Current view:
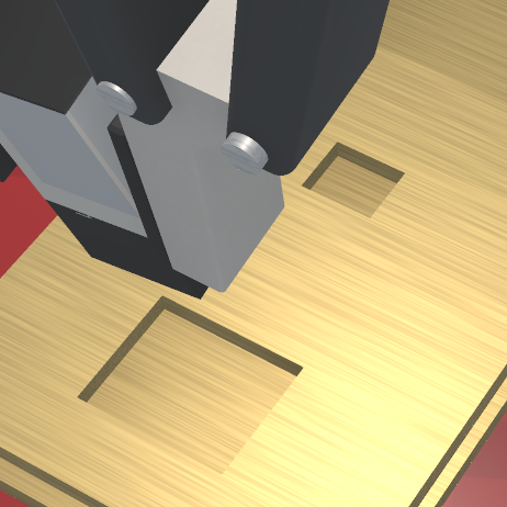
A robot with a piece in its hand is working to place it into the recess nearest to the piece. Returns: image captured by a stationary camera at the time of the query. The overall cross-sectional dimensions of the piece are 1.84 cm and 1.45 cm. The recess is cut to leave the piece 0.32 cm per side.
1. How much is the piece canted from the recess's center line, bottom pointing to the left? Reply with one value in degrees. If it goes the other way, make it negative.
-17
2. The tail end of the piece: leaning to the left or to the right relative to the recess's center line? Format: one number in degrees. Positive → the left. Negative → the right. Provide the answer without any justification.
17
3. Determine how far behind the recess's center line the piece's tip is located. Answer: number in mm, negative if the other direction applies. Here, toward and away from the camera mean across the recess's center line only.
2.8
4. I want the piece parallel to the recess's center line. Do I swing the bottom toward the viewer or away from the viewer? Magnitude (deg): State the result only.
2° toward
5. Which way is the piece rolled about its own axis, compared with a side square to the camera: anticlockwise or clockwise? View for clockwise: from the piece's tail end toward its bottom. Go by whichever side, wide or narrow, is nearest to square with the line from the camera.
Anticlockwise
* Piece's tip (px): [174, 233]
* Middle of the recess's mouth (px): [191, 382]
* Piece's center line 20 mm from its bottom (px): [113, 147]
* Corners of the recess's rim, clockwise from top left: [162, 295], [303, 367], [221, 475], [76, 397]
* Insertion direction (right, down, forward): [-0.01, 0.58, 0.81]
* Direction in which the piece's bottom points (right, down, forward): [0.27, 0.49, 0.83]
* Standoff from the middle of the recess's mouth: 30.7 mm
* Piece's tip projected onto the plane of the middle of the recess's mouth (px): [194, 365]
